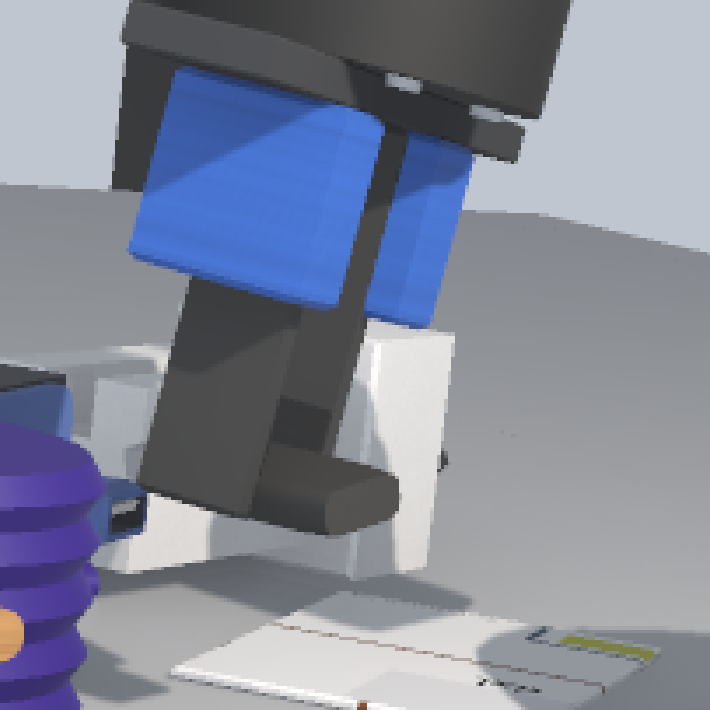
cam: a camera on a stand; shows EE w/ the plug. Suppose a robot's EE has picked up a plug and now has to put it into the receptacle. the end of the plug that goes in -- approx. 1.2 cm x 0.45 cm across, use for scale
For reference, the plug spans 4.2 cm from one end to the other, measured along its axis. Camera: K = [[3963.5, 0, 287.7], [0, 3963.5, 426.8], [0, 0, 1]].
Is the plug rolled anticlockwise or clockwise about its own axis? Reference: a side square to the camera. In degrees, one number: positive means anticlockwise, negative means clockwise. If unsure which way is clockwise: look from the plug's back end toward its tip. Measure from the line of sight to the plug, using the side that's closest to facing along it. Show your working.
Across its tip, its midline runs from (152, 438) to (154, 468)
Square to the camera, that would run from (157, 438) to (149, 468)
So it's rolled about 22° anticlockwise
Final answer: 22

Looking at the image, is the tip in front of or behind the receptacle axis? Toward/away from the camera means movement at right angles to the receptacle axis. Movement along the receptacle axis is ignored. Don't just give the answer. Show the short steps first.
Tip at (153, 453), receptacle at (128, 514)
Gap along the axis ≈ 4.7 mm
Pushed straight in, it lands at (124, 448)
Its miss has a component of 15.8 px toward the viewer
Scale that way ≈ 2.63 px/mm
Offset = 15.8 / 2.63 = 6.0 mm
Final answer: In front

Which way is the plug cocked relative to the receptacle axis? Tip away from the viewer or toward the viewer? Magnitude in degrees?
Away, 22°

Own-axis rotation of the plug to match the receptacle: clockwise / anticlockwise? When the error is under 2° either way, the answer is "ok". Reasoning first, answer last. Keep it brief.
Across its tip, its midline runs from (152, 438) to (154, 468)
Matched to the receptacle, that would run from (154, 438) to (152, 468)
So it's rolled about 10° anticlockwise
Final answer: Clockwise

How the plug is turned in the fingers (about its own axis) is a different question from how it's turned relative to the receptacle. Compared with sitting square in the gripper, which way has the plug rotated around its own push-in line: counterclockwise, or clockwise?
It has rotated counterclockwise, by 19 degrees.

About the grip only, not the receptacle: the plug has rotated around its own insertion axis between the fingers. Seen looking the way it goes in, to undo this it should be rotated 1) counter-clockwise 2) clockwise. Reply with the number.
2

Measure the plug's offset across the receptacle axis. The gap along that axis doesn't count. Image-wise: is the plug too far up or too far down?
Too far up

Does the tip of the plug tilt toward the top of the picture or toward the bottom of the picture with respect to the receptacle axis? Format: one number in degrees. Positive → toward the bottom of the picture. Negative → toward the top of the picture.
-3

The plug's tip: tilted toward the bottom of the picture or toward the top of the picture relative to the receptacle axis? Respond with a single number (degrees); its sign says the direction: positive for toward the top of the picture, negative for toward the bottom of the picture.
3

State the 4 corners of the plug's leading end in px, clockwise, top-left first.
(123, 447), (182, 430), (183, 459), (124, 477)

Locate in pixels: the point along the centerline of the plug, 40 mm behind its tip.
(353, 502)

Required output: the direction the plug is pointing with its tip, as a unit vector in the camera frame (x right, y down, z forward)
[-0.72, -0.17, 0.67]

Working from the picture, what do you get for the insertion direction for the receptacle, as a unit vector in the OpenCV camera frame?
[-0.92, -0.16, 0.35]

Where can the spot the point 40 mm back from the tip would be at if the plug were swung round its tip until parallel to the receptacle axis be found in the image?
(408, 500)

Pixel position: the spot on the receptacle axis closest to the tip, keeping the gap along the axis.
(157, 519)
